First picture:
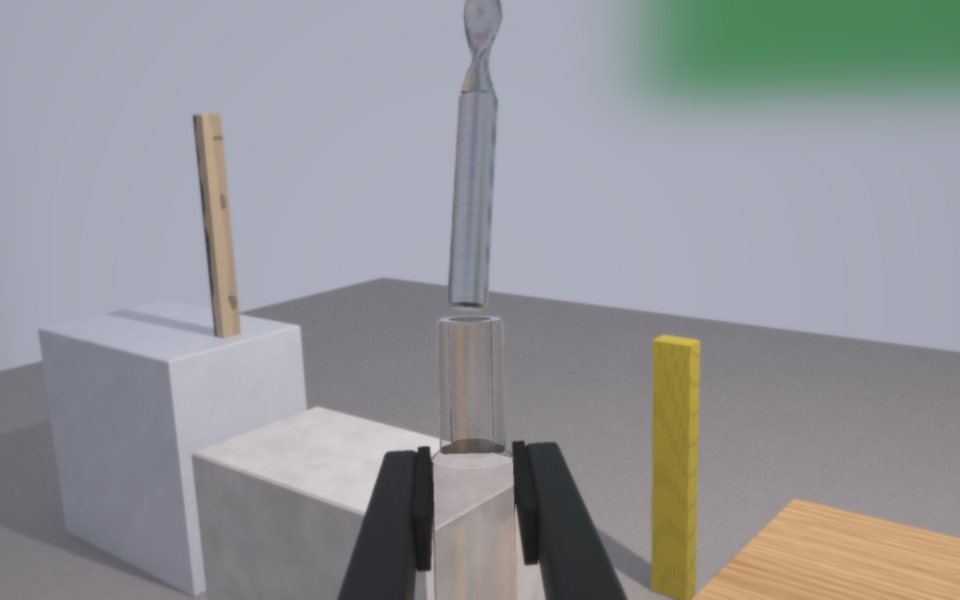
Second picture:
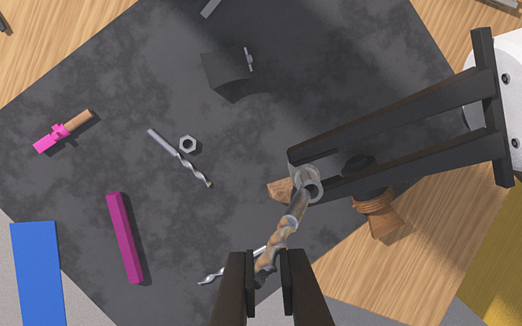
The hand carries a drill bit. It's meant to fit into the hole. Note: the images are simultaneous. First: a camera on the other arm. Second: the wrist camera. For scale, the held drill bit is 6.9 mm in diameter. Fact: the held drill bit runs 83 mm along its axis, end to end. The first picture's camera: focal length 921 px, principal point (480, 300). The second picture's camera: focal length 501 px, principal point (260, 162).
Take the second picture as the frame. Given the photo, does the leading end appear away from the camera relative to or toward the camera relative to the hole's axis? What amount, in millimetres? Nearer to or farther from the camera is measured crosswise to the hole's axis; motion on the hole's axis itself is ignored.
away, 0.2 mm
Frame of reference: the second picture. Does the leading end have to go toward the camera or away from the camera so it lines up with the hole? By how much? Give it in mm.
toward, 0.2 mm
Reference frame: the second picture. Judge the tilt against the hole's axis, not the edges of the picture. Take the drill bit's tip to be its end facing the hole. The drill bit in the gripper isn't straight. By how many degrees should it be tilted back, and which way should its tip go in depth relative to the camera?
5°, tip toward the camera
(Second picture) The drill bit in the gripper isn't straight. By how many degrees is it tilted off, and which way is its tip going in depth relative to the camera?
5°, tip away from the camera
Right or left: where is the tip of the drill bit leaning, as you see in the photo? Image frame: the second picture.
right
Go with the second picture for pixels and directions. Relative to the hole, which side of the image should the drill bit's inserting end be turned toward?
Left
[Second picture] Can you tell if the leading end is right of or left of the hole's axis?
left
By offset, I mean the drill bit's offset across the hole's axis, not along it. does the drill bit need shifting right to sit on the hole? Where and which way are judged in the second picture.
yes
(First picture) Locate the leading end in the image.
(467, 308)
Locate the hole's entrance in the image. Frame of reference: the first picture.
(469, 319)
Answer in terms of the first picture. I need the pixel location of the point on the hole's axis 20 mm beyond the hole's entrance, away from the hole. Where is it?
(467, 196)
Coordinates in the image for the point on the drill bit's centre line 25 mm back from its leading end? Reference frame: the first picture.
(474, 165)
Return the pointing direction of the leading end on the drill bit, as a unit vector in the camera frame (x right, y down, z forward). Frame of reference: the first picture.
[-0.05, 0.99, -0.14]
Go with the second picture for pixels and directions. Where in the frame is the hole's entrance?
(311, 191)
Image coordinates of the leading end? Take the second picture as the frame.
(303, 195)
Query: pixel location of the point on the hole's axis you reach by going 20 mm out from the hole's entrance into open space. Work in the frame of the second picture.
(316, 206)
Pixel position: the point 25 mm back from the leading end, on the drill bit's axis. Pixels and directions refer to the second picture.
(294, 213)
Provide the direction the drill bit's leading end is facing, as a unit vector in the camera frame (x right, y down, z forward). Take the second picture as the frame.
[0.22, -0.22, 0.95]
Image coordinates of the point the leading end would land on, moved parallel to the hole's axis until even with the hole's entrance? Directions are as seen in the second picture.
(302, 194)
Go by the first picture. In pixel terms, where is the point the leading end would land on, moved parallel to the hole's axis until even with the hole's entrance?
(467, 316)
